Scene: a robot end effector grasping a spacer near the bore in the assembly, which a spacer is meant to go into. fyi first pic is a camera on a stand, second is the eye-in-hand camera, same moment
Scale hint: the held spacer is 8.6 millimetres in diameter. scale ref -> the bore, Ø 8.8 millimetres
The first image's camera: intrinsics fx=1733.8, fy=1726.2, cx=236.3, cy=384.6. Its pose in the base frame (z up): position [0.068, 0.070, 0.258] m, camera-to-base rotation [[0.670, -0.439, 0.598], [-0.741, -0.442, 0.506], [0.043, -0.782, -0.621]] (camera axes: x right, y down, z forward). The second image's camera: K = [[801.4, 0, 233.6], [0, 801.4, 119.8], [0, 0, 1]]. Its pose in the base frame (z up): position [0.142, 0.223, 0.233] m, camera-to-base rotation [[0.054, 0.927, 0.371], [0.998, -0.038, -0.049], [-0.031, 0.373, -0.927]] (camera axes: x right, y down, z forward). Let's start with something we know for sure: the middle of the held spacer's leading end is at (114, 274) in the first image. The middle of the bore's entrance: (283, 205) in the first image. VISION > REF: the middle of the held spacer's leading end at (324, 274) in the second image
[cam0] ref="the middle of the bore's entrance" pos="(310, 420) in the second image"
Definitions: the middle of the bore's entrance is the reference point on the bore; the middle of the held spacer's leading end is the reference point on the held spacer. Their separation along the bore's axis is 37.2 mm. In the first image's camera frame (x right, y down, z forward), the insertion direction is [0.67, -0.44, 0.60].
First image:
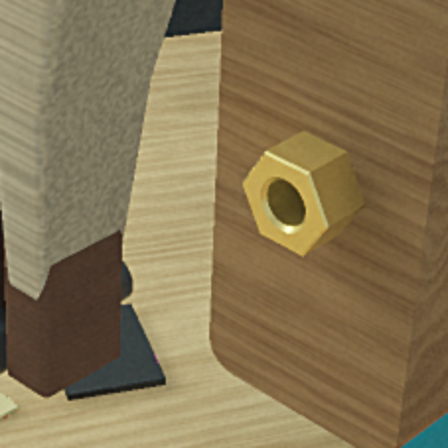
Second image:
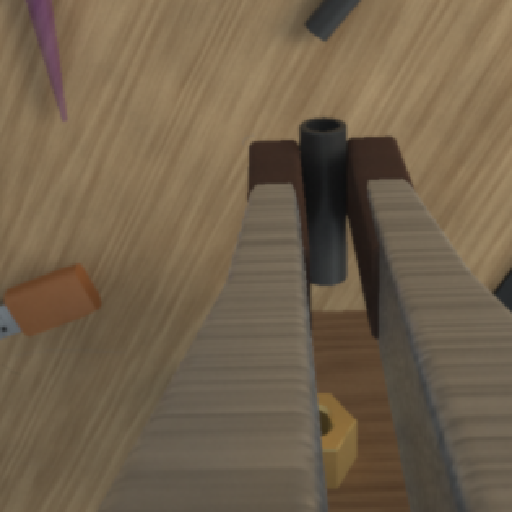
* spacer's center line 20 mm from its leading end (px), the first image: (20, 330)
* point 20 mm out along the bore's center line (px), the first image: (203, 250)
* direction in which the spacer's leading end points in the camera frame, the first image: [0.67, -0.46, 0.58]
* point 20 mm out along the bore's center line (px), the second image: (308, 342)
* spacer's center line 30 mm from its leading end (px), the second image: (323, 128)
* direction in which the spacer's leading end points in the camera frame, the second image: [0.05, 0.94, 0.35]
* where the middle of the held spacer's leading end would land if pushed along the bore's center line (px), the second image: (326, 426)
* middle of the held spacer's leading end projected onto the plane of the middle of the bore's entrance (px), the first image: (269, 187)

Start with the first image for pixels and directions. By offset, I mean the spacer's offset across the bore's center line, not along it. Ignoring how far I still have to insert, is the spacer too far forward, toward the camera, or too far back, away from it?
It's too far back.

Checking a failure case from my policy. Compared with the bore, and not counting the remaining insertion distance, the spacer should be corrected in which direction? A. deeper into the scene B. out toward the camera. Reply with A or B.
B

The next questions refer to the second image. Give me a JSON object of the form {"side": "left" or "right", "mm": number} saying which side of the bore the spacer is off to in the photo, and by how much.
{"side": "right", "mm": 3.4}

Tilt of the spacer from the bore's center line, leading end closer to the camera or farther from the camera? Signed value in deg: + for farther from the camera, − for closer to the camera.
-1.6

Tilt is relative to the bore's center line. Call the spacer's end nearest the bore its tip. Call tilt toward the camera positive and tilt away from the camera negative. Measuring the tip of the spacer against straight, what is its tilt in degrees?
+1.6°
